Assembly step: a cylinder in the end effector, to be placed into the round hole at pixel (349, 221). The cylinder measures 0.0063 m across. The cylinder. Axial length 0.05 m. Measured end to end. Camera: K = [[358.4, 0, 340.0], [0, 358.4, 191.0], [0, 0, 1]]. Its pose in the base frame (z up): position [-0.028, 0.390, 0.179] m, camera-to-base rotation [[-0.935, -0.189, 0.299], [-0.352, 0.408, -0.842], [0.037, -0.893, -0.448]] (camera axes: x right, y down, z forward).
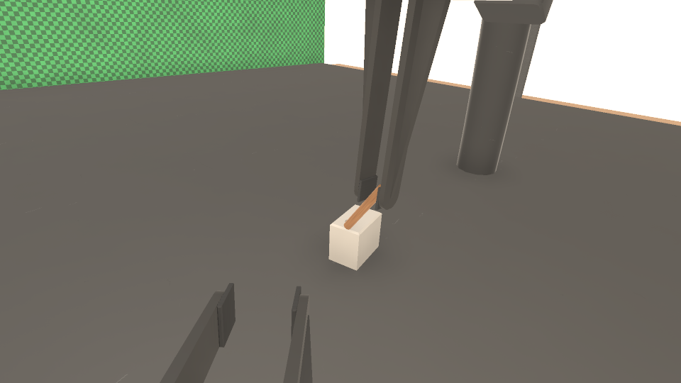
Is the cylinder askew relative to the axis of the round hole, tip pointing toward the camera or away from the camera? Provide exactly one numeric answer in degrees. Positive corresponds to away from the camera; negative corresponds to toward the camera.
23.9

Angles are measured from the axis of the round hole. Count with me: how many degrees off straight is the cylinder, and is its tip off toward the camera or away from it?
23.9 degrees, away from the camera.

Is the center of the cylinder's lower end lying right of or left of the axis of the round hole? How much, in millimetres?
Left, 1.0 mm

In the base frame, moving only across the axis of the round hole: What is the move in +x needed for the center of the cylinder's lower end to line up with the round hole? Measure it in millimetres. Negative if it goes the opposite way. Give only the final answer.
2.2

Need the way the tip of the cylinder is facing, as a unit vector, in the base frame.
[0.51, -0.22, -0.83]

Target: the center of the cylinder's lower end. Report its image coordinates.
x=347, y=225

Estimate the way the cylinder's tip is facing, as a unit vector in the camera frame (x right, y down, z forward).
[-0.43, 0.55, 0.71]

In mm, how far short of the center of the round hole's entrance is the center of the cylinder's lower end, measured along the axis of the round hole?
2.4 mm

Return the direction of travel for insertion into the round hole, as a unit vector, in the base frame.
[0.00, 0.00, -1.00]

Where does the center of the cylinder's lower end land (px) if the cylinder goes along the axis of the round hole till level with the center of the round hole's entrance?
x=347, y=228

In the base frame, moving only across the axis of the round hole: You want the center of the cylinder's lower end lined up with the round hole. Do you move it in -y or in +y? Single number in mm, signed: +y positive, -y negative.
-10.2

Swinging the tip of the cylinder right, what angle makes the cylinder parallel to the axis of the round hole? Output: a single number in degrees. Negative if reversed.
25.0

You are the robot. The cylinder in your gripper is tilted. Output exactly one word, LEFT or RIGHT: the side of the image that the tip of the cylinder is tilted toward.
LEFT

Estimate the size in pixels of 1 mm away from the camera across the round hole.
0.7

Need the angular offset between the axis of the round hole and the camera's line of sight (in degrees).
58.7 degrees

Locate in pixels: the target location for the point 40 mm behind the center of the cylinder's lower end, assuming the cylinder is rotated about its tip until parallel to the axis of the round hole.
x=350, y=177

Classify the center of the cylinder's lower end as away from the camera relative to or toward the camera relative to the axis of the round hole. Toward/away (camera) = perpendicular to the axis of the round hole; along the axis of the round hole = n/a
Toward

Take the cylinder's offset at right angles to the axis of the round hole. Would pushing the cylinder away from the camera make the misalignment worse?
No

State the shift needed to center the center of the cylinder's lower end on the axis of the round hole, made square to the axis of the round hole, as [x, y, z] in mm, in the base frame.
[2.2, -10.2, 0.0]
